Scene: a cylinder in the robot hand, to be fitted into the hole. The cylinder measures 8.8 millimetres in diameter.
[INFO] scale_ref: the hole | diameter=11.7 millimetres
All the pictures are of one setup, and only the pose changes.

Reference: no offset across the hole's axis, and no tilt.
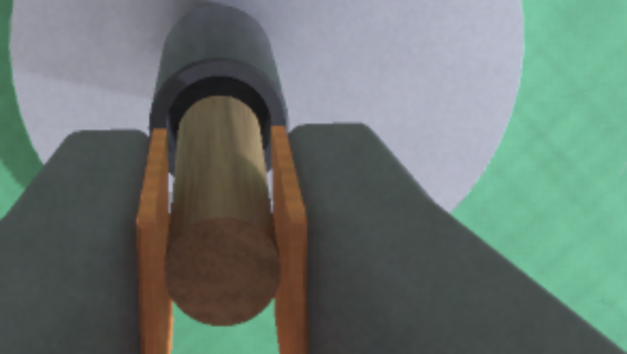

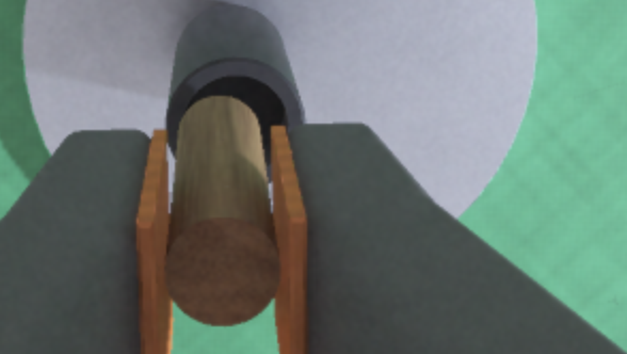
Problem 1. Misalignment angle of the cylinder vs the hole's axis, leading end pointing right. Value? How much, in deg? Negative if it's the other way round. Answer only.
0
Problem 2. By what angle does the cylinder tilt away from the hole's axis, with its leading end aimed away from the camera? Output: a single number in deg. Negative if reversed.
0

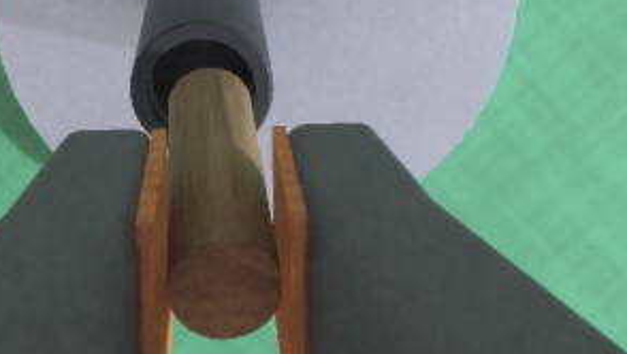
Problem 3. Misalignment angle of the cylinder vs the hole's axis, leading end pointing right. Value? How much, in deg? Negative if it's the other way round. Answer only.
-2
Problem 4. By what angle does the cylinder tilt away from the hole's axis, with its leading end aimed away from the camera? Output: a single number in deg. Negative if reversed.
-4

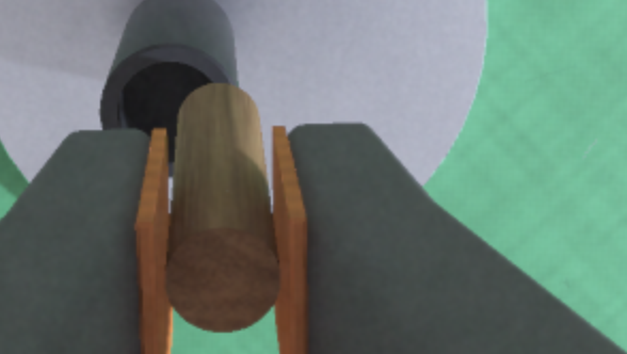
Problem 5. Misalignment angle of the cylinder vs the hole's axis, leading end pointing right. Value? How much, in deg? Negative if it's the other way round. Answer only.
0
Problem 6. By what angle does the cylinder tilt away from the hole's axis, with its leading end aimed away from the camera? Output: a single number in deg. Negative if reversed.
-2

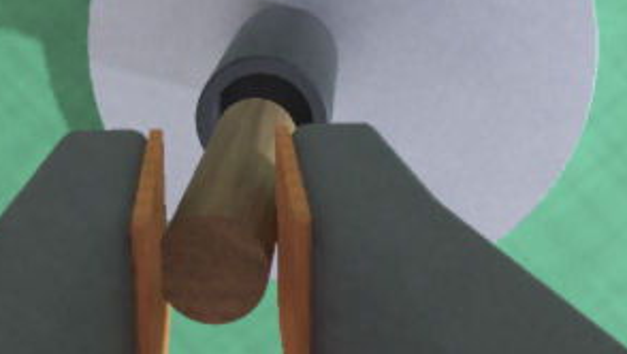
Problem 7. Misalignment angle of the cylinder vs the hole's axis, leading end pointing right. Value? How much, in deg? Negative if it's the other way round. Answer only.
0
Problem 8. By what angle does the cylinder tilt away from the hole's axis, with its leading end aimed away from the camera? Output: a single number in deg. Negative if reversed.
0

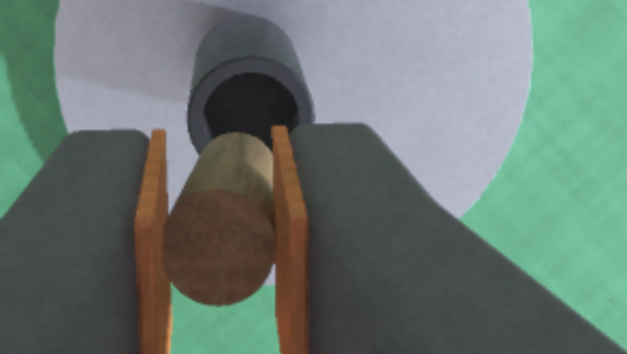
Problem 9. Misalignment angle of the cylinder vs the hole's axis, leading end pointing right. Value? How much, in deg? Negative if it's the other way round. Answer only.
3
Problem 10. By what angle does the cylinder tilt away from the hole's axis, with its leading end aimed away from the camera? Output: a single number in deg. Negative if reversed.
9

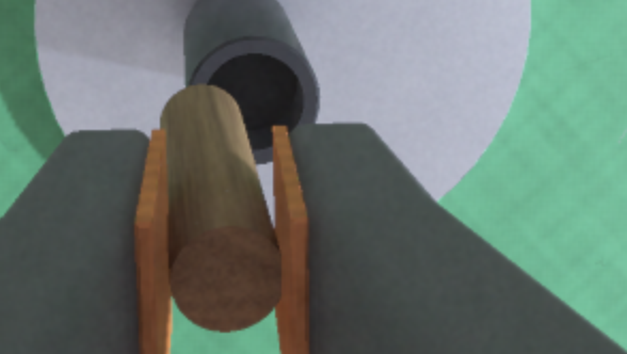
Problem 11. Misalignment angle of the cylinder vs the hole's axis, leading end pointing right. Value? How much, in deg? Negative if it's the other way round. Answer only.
-2
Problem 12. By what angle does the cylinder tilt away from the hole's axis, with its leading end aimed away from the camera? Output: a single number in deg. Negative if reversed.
-2

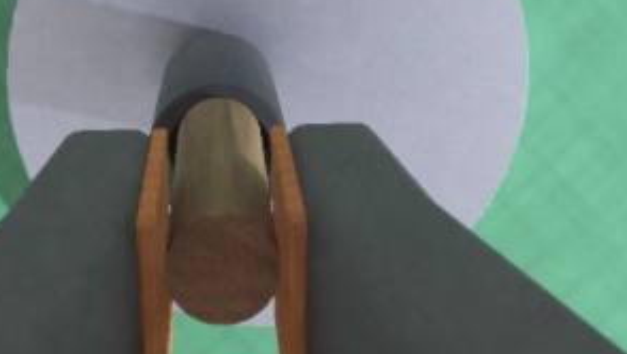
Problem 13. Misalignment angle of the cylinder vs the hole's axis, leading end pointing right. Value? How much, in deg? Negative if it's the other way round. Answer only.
0
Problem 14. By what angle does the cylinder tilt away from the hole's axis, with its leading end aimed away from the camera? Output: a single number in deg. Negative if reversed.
-2
